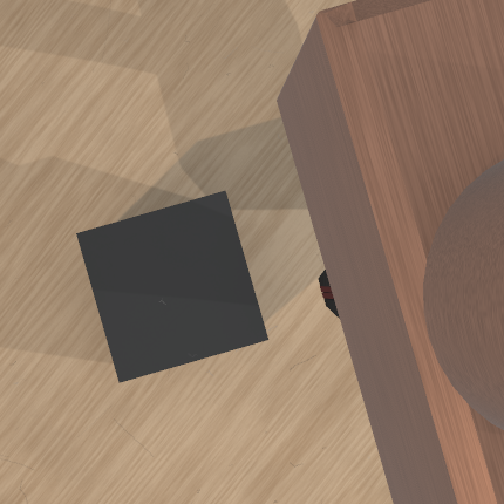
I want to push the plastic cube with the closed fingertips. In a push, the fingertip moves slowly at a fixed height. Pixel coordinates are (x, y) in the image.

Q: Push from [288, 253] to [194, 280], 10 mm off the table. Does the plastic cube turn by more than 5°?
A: No
